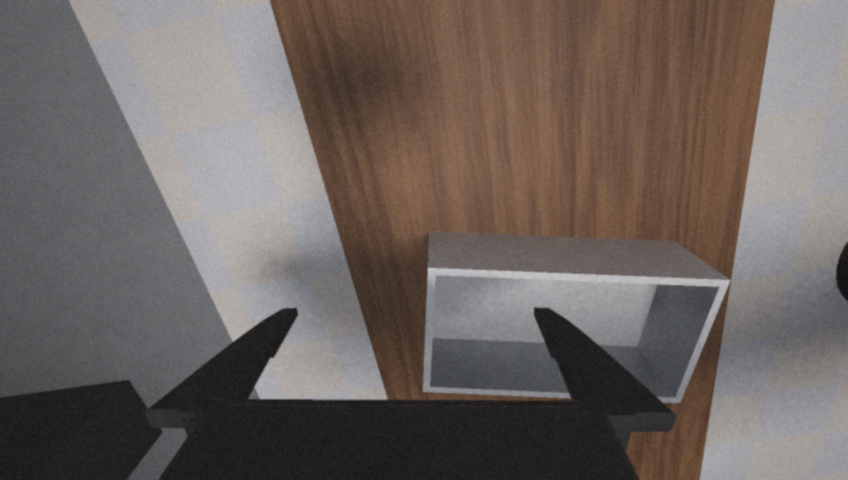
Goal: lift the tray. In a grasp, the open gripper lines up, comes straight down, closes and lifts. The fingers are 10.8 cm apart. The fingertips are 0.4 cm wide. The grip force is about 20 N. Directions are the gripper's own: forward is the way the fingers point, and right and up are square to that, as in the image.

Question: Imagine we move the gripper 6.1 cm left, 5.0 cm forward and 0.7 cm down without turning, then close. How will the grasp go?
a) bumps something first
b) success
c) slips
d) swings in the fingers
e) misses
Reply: a

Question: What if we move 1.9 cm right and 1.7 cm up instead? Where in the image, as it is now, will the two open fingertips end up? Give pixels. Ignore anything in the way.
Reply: (335, 277) and (582, 276)

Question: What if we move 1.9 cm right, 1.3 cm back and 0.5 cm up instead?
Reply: (329, 320) and (588, 319)

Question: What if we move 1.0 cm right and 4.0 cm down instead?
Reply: (329, 378) and (546, 379)

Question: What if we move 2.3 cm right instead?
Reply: (348, 310) and (586, 310)
